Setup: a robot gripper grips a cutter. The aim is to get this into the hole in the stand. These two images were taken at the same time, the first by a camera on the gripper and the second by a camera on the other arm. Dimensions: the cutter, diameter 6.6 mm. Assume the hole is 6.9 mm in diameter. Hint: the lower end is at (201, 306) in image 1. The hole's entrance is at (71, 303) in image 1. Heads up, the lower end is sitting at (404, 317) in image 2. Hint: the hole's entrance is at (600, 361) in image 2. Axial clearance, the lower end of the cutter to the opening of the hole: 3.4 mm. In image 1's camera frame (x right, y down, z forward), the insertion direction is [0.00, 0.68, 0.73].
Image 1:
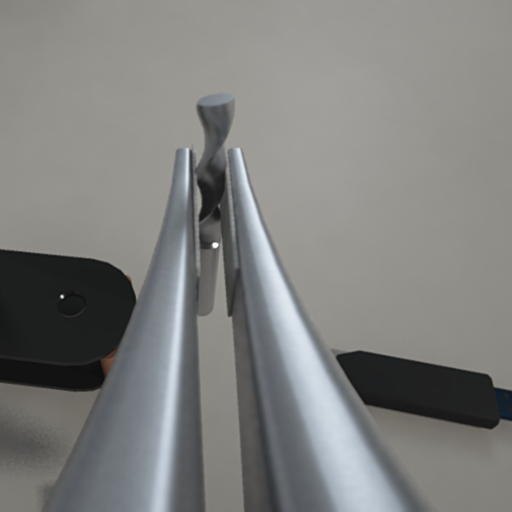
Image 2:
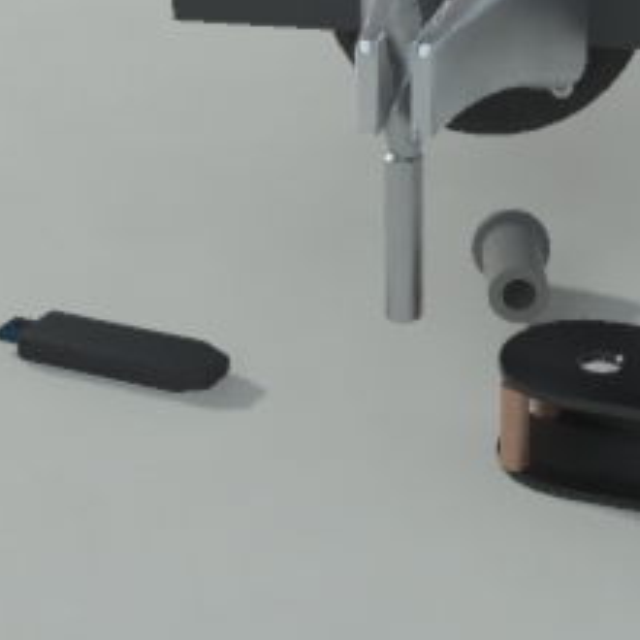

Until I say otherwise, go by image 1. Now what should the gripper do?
Move the cutter 33.9 mm left and 7.9 mm to the far side. Then push it straight in.
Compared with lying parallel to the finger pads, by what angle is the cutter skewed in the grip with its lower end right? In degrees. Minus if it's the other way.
0.0
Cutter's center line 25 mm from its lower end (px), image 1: (205, 250)
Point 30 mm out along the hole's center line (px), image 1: (52, 236)
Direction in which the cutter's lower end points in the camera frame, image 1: [0.00, 0.68, 0.73]
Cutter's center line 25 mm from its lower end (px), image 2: (403, 183)
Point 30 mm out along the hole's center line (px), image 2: (607, 195)
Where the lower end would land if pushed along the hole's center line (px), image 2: (404, 335)
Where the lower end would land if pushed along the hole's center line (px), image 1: (200, 312)
